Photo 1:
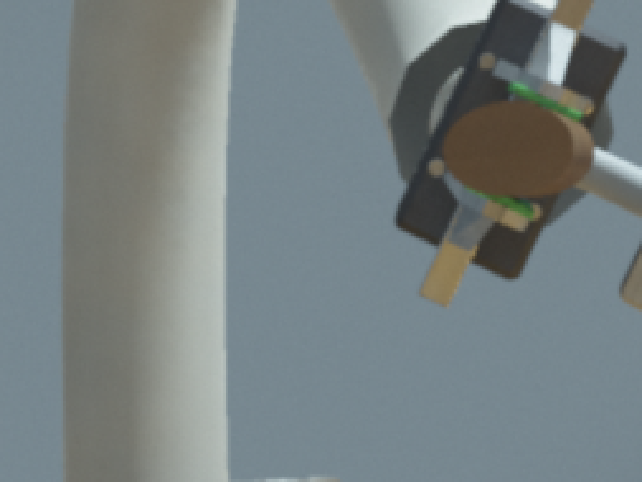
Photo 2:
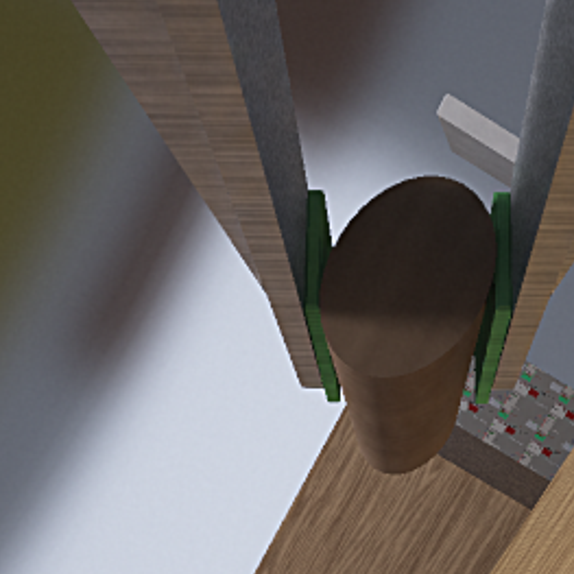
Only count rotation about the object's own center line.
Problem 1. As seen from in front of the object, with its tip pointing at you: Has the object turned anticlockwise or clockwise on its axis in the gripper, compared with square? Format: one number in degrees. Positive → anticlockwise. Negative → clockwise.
30
